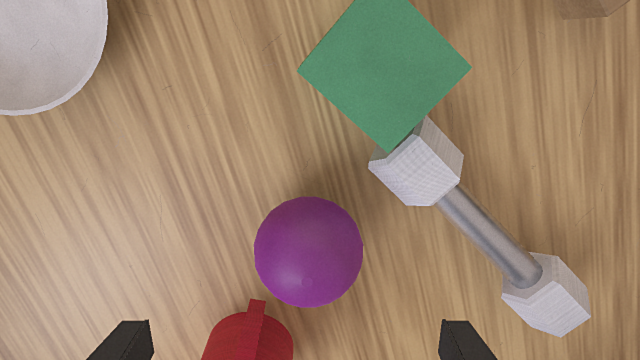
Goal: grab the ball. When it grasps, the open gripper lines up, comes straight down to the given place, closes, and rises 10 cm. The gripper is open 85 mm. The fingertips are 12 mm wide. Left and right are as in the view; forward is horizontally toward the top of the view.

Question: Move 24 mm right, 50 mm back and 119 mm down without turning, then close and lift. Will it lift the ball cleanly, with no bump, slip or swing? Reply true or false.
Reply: false

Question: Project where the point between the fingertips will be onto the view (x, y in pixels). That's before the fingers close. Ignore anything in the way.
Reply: (346, 265)

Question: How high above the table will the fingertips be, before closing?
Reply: 55 mm
